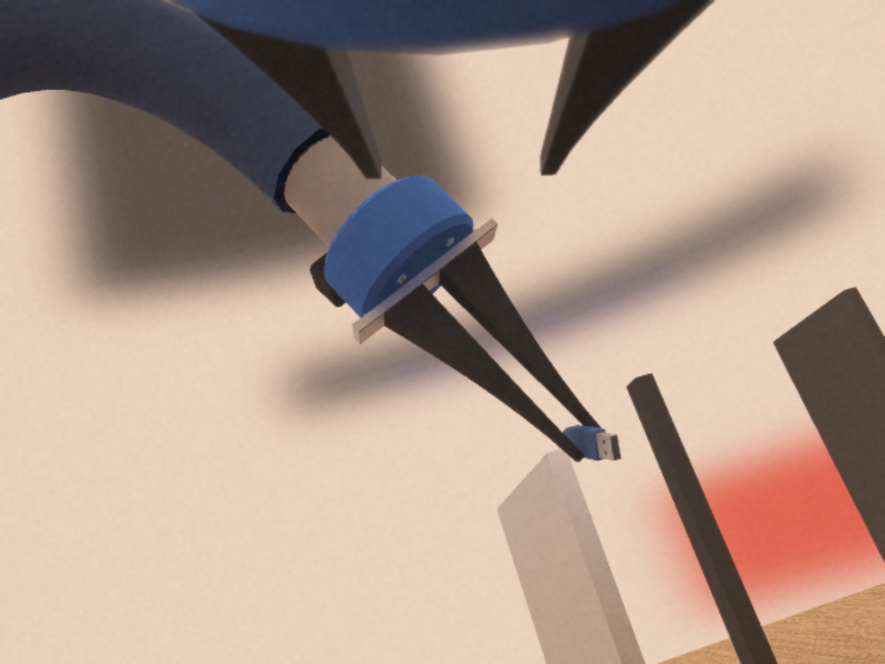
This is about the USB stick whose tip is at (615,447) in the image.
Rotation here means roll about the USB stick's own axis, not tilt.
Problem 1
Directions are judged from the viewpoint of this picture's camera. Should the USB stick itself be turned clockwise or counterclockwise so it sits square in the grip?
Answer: counterclockwise

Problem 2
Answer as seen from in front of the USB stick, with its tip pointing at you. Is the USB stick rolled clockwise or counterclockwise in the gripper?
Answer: clockwise

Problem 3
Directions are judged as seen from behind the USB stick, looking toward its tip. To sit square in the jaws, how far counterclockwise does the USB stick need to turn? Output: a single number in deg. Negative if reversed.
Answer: -28

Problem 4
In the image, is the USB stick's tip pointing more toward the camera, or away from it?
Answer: toward
